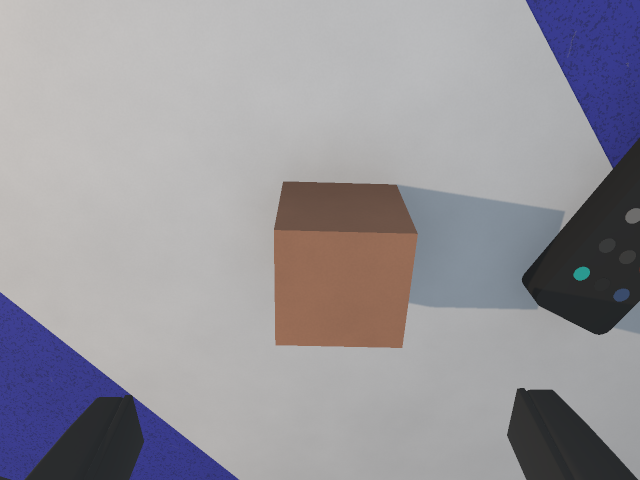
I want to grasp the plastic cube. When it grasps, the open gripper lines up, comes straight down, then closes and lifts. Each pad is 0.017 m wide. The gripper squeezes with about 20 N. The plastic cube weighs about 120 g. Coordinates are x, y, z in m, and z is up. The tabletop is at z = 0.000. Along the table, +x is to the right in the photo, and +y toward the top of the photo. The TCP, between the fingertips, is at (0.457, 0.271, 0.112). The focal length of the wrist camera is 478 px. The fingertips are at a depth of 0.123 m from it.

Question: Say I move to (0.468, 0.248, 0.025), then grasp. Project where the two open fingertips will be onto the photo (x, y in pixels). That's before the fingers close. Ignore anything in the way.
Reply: (236, 303) and (454, 299)

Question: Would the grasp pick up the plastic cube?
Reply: Yes
